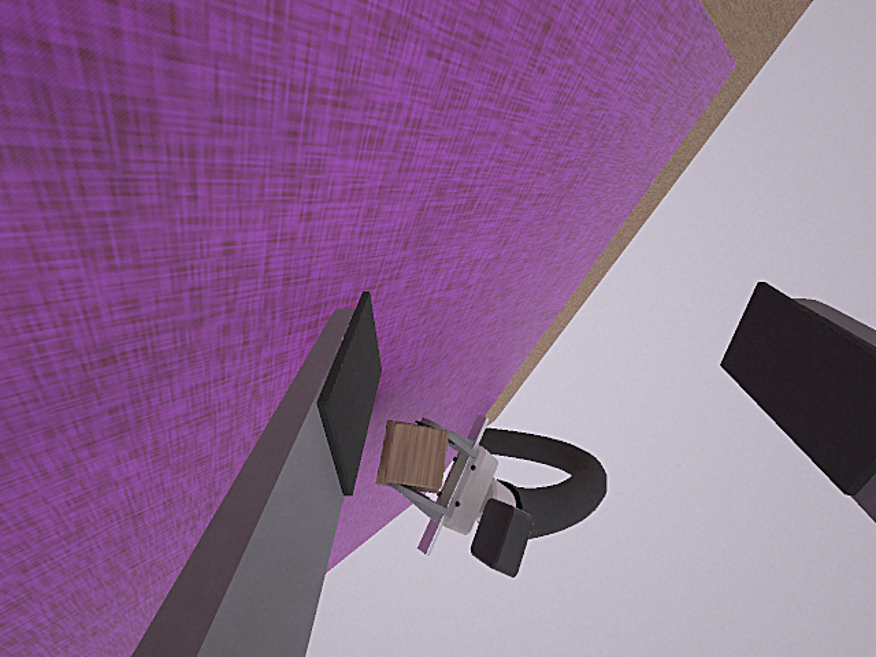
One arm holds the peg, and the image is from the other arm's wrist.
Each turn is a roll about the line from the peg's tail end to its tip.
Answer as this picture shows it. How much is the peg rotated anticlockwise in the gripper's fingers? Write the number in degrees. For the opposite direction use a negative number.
+19
